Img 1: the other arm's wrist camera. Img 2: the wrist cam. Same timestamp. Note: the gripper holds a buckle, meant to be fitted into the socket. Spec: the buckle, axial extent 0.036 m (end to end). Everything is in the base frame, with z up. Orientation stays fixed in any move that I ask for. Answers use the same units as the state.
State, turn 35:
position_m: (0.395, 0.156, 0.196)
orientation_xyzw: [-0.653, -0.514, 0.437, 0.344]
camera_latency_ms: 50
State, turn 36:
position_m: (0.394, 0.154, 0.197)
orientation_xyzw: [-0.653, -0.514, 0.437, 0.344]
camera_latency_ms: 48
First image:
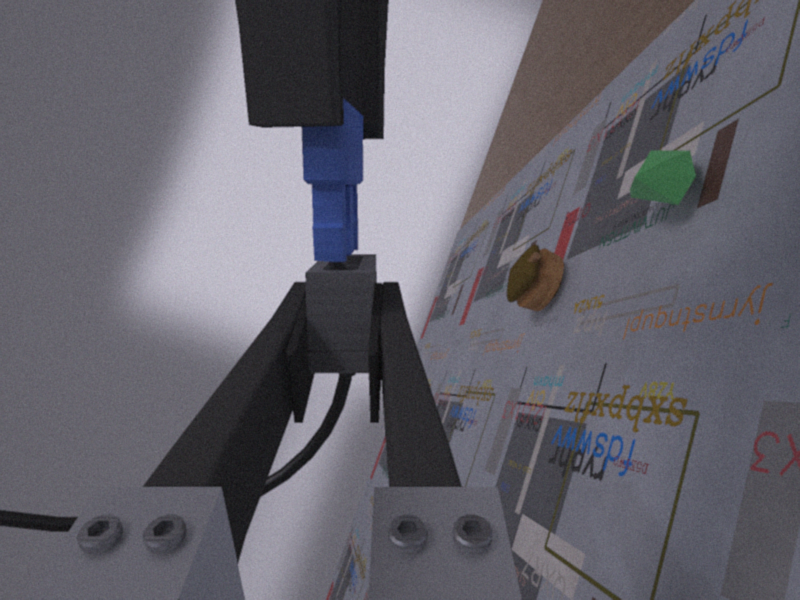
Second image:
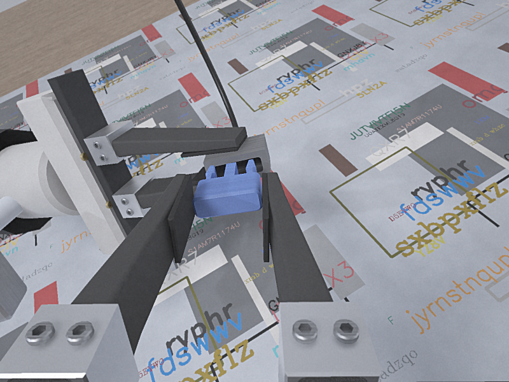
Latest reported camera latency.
48 ms
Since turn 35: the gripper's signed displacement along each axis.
(-0.001, -0.002, 0.001)
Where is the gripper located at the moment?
(0.394, 0.154, 0.197)
